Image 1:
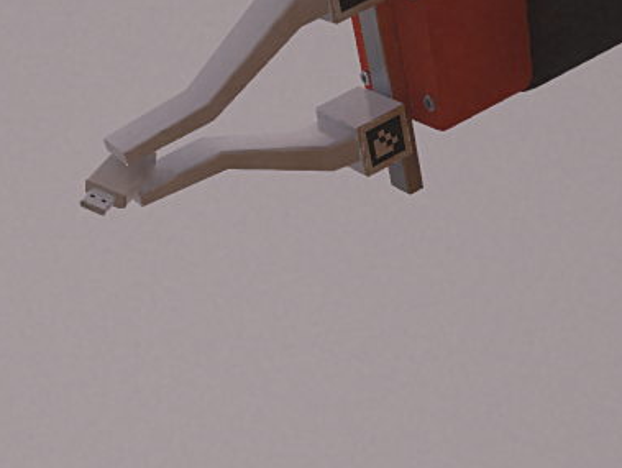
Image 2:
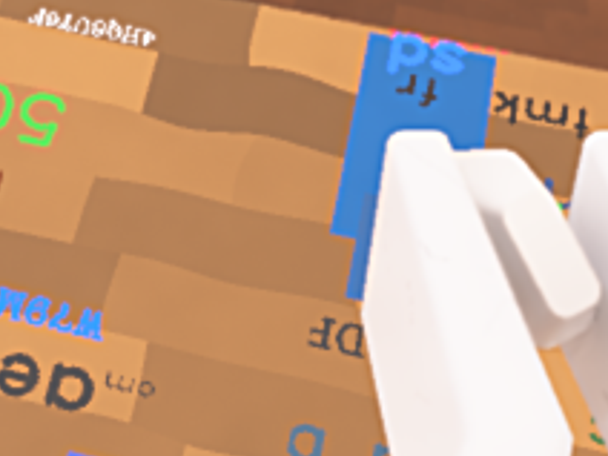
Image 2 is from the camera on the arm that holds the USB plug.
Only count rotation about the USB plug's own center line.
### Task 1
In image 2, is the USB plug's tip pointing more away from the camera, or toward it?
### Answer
Away
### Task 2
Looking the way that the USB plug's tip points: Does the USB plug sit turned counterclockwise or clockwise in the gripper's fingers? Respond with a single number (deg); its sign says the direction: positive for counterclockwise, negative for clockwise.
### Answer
27
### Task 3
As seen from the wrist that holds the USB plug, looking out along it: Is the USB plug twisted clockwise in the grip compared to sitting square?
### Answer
No
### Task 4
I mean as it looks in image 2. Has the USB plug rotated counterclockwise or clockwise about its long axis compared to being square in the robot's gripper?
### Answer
Counterclockwise
